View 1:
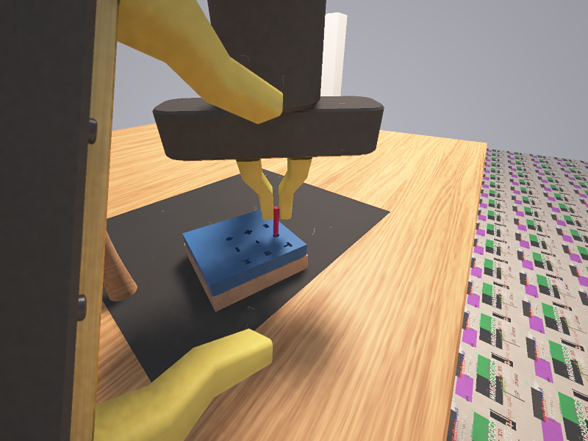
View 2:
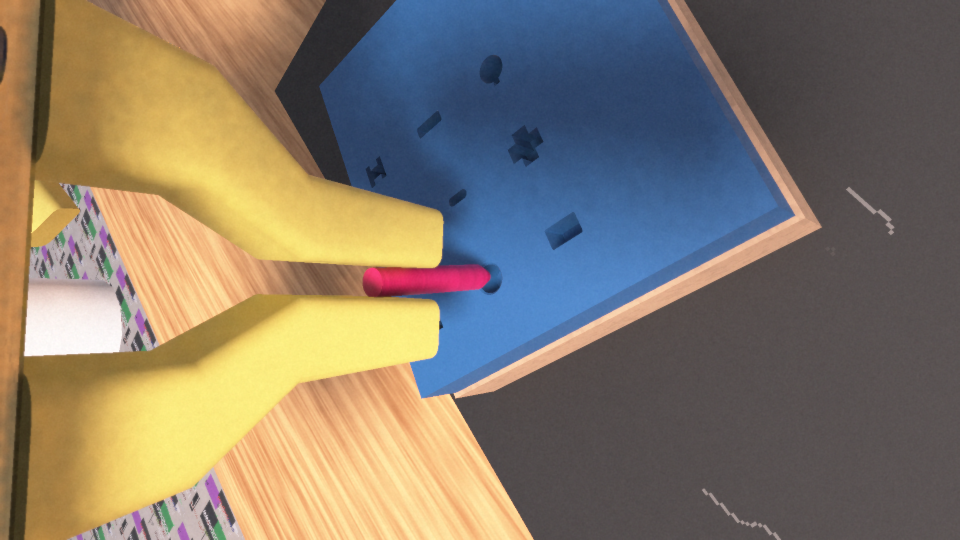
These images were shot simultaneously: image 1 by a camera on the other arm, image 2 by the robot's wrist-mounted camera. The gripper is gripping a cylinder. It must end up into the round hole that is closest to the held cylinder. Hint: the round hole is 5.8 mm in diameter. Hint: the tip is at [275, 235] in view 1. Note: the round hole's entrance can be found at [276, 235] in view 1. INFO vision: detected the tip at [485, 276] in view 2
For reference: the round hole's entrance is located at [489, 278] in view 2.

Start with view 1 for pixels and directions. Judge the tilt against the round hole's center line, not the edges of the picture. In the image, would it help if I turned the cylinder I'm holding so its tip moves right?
Yes
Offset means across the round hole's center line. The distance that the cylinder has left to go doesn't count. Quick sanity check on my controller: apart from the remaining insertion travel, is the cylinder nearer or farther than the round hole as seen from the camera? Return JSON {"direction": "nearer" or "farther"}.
{"direction": "nearer"}
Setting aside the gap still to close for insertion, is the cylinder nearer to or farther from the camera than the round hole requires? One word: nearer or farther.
nearer
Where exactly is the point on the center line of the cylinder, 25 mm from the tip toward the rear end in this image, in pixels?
[276, 211]
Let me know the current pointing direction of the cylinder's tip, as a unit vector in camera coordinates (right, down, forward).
[-0.07, 0.84, 0.53]
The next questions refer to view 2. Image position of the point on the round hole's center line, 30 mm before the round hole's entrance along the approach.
[375, 272]
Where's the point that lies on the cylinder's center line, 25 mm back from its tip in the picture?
[391, 281]
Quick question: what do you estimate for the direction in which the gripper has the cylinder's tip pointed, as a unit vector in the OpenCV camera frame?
[0.64, -0.03, 0.77]
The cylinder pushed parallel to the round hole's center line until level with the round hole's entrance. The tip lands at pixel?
[486, 276]
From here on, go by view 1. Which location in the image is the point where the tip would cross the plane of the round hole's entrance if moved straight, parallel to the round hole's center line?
[275, 235]
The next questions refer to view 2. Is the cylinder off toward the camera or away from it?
away
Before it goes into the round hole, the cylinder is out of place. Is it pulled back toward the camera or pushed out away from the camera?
Pushed out
